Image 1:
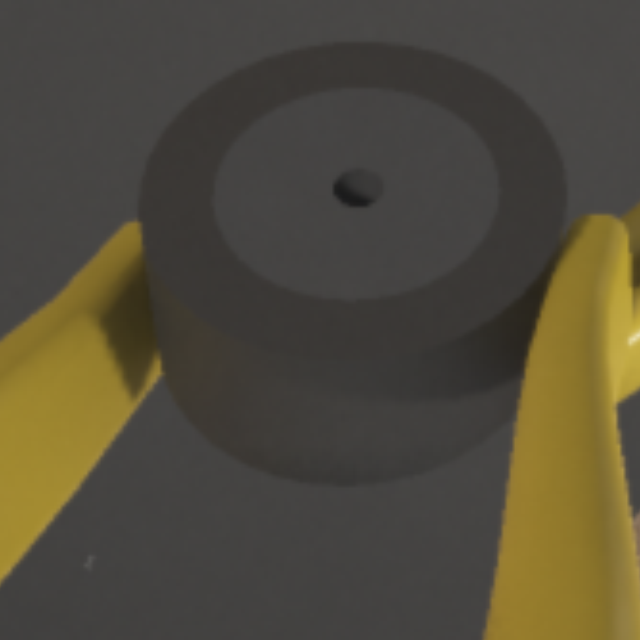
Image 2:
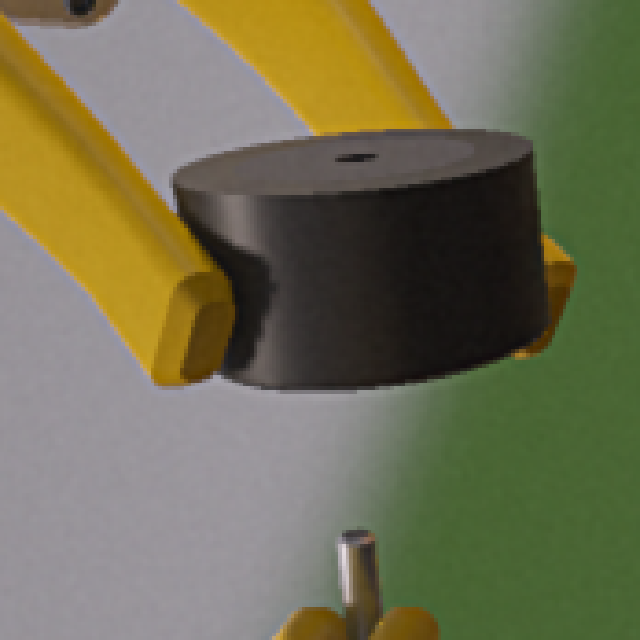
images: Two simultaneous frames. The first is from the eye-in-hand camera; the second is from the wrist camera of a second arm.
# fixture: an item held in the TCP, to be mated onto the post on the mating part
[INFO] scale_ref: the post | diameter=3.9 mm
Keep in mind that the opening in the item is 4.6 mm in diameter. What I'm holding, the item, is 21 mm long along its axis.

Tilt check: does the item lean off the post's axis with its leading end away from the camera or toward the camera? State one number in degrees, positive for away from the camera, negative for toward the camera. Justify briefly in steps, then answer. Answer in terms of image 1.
If it were straight, the item would be seen about 38° from end-on
It's seen about 36° from end-on
Its rear end leans 38 - 36 = 2° toward the camera, so its leading end points away from the camera
So: 2

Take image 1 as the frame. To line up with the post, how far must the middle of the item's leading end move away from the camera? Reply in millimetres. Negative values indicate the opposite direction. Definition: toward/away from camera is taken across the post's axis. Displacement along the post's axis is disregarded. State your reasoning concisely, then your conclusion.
Image 1: leading end at x=360, y=321, post at x=536, y=285
Image 2: leading end at x=381, y=340, post at x=355, y=533
Let g be the gap along the axis, d the offset away from image 1's camera, and s the offset to the right in image 1
s ≈ -18.6 mm
In image 1 it looks -3.8 mm out along the axis: 0.63 g + 0.78 d + 0.06 s = -3.8
In image 2 it looks 21.5 mm out along the axis: 0.93 g - 0.28 d - 0.24 s = 21.5
Solving: g = 13.9 mm, d = -14.7 mm
So: 14.7

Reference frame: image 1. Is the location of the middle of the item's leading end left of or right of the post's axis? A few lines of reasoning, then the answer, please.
Leading end at x=360, y=321, post at x=536, y=285
Gap along the axis ≈ 13.9 mm
Pushed straight on, it lands at x=366, y=402
Its miss has a component of 171.5 px left
Scale that way ≈ 9.24 px/mm
Offset = 171.5 / 9.24 = 18.6 mm
So: Left

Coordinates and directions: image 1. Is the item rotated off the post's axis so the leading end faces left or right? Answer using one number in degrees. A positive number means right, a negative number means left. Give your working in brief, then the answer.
Leading end at x=360, y=321
20 mm back along its center line: x=359, y=192
If it were straight, that would be at x=350, y=188
The difference has a component of 8.6 px right
At about 11.1 px/mm, that's 8.6 / 11.1 = 0.8 mm
Its rear end leans asin(0.8 / 20) = 2° that way, so its leading end points left
So: -2

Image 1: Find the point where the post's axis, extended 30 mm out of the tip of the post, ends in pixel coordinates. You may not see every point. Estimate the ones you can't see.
x=542, y=100

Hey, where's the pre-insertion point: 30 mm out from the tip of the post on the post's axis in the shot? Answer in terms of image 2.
x=328, y=245

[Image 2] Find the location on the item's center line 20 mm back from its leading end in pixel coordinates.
x=357, y=164

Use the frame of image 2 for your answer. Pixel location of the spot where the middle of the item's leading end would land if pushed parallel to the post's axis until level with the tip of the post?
x=391, y=455
